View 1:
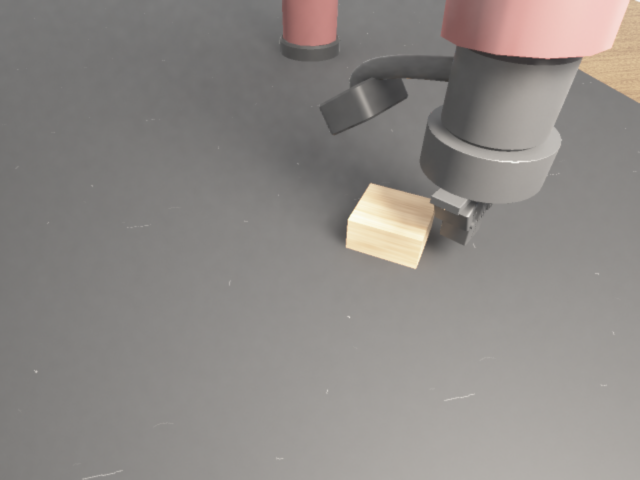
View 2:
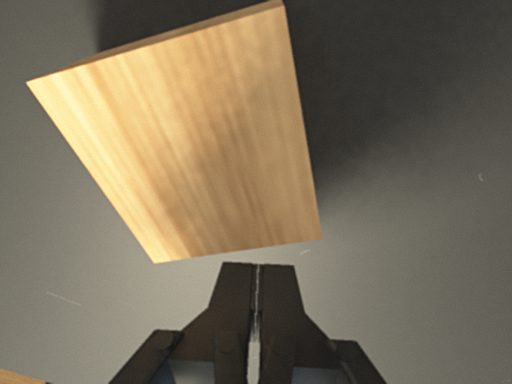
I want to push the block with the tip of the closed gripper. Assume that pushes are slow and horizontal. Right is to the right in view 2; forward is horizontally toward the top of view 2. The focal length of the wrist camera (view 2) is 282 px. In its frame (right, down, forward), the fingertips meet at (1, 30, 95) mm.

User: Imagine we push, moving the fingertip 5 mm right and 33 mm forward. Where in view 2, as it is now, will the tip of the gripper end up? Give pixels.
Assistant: (276, 206)

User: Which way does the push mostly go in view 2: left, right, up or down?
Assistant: up

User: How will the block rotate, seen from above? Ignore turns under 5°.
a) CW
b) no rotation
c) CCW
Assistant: c
